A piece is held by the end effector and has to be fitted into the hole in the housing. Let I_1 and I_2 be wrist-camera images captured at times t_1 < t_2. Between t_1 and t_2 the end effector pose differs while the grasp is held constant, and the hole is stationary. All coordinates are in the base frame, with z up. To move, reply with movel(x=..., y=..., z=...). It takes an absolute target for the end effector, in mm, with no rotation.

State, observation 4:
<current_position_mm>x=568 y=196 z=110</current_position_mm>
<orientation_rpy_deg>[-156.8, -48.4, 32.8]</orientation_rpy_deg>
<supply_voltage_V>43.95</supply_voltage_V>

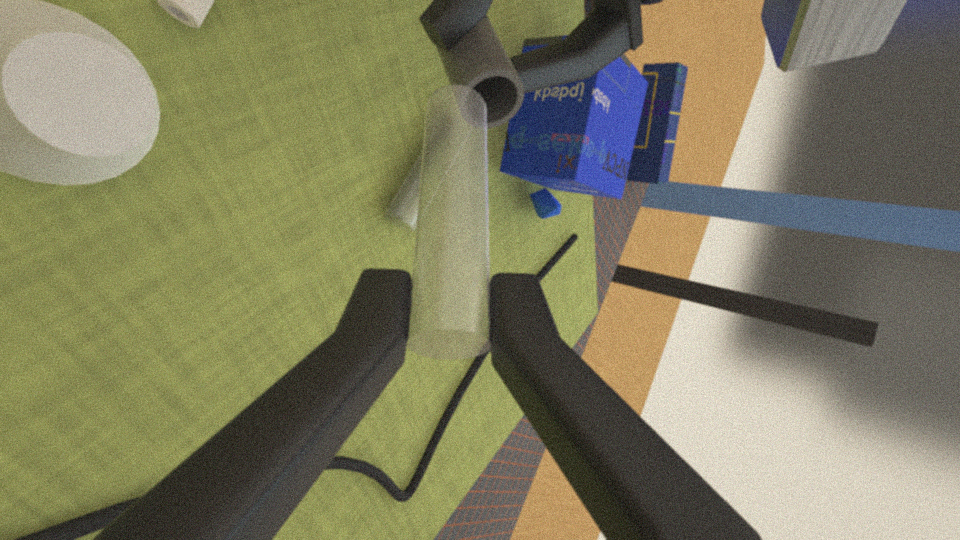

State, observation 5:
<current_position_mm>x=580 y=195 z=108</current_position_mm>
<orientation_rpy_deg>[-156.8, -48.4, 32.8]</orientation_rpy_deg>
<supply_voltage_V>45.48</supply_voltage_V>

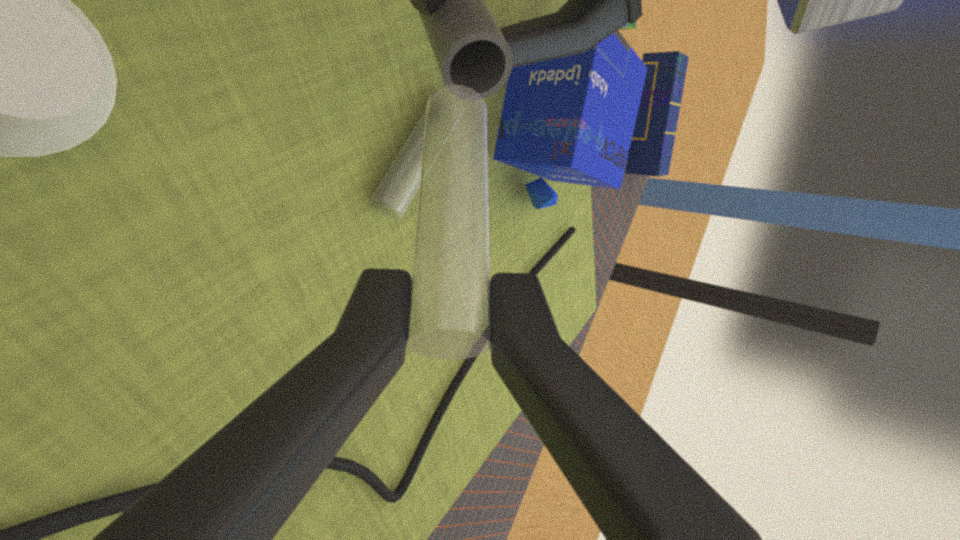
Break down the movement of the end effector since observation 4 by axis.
x=12 y=-1 z=-2
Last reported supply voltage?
45.48 V
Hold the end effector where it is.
movel(x=580, y=195, z=108)
